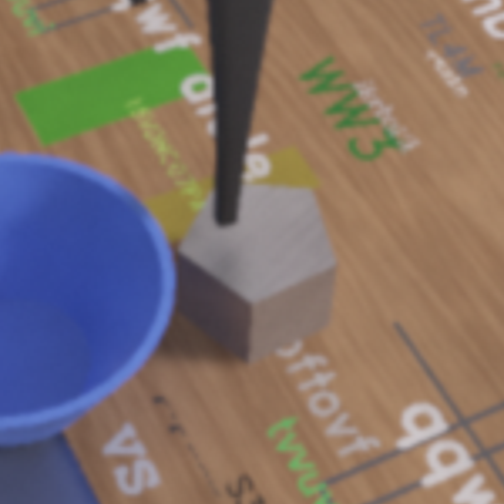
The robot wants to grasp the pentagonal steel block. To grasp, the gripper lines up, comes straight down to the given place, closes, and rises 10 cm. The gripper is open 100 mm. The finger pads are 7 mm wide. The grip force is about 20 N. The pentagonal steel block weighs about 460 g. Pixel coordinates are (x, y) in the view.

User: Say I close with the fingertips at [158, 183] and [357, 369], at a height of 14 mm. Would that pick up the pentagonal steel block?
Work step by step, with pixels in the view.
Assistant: Way in: clear.
The fingers overlap it by 20 mm from their tips.
Width at the pads: 47 mm
Once gripped, the pads press on it about 20° from head-on.
Weight: about 460 g
Center of mass: [257, 268], 2 mm horizontally from the middle of where it's gripped
The pads can hold that.
Answer: Yes.
